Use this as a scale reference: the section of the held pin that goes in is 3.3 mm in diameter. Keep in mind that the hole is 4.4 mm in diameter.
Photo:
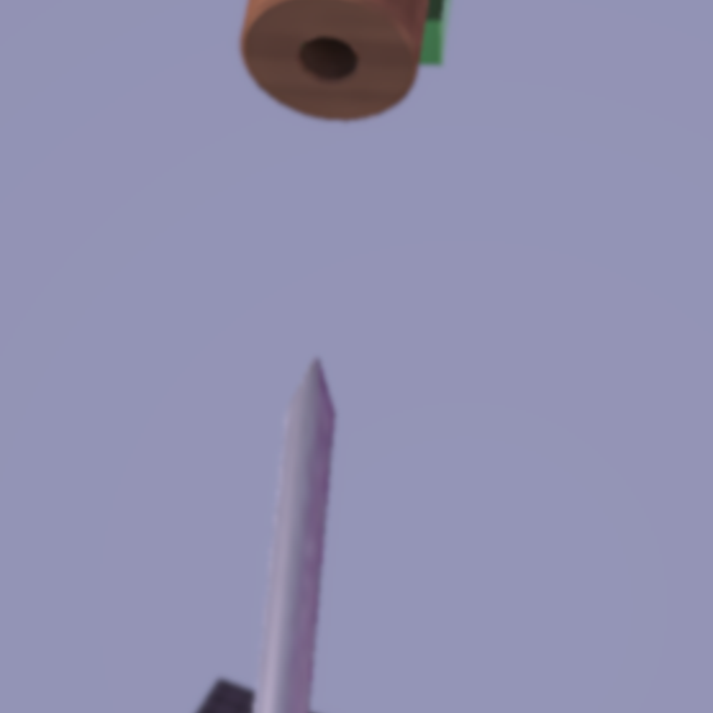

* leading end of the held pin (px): [316, 360]
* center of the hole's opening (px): [328, 60]
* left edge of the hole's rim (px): [299, 55]
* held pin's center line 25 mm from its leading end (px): [286, 659]
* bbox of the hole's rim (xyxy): [299, 39, 357, 81]
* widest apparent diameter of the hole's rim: 58 px
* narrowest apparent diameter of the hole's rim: 42 px
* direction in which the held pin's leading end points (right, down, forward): [0.02, -0.79, 0.61]
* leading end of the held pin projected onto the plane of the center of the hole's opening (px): [364, 60]
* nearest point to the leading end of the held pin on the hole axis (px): [276, 359]

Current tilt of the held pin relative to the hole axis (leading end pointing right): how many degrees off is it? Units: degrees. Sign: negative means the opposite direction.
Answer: -2

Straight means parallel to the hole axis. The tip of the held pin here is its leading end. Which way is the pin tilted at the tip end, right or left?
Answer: Left

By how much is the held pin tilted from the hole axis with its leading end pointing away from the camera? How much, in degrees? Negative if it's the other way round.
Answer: 8

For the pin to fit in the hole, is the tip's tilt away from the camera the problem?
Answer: Yes

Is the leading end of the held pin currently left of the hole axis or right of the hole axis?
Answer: right

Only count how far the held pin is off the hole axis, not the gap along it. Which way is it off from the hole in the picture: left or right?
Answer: Right

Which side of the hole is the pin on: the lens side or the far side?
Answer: the lens side

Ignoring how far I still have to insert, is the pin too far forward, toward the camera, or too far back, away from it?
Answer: It's too far forward.
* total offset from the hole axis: 3 mm
